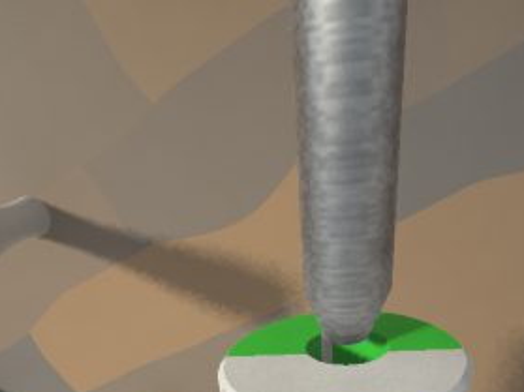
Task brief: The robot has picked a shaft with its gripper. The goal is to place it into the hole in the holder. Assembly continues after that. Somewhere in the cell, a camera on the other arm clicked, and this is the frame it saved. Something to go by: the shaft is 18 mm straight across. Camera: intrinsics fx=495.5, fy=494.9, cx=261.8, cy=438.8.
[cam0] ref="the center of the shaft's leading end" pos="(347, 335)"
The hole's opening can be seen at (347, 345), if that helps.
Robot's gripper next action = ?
It's lined up and straight, so guide it straight in.
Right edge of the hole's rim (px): (389, 344)
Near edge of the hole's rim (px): (346, 365)
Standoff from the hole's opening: 2.4 mm
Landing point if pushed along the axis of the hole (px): (347, 345)
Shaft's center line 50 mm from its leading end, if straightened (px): (347, 47)
